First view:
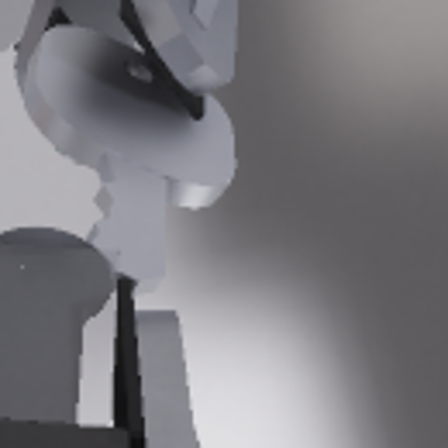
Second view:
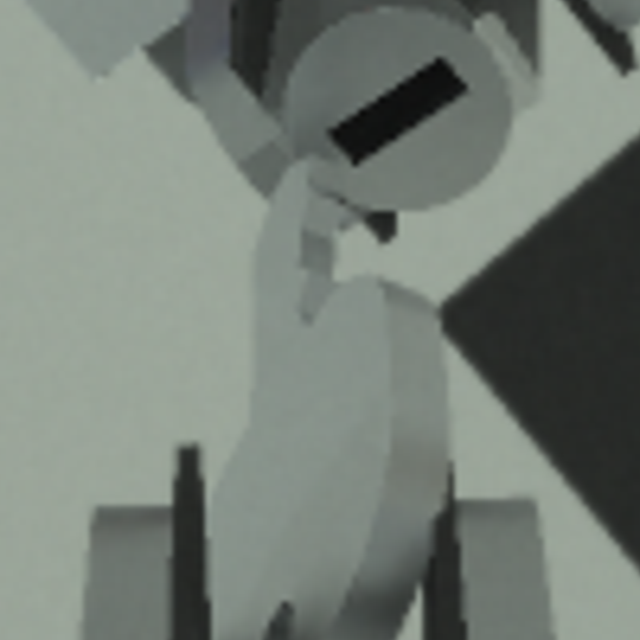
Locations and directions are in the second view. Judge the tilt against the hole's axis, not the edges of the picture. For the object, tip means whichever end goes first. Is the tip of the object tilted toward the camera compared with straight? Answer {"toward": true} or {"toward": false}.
{"toward": true}

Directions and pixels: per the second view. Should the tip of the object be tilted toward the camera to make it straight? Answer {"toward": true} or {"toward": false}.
{"toward": false}

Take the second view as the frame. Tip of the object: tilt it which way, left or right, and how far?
5° to the right

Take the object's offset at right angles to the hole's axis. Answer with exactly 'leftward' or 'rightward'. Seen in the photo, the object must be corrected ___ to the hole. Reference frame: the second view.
rightward

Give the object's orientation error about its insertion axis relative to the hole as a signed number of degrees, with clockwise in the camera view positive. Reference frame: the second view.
-25°

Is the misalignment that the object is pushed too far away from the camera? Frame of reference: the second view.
Yes

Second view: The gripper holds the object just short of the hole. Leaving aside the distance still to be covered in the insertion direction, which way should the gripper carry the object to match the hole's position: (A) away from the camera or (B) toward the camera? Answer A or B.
B

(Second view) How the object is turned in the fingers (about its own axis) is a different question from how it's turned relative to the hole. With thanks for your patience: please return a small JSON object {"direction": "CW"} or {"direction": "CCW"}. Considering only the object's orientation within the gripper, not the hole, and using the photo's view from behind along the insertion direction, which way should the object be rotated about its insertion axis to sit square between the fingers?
{"direction": "CCW"}

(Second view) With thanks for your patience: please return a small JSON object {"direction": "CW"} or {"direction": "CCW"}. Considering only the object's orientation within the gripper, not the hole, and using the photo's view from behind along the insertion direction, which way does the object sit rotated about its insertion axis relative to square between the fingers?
{"direction": "CW"}

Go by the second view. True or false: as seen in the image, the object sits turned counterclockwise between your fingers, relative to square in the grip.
False
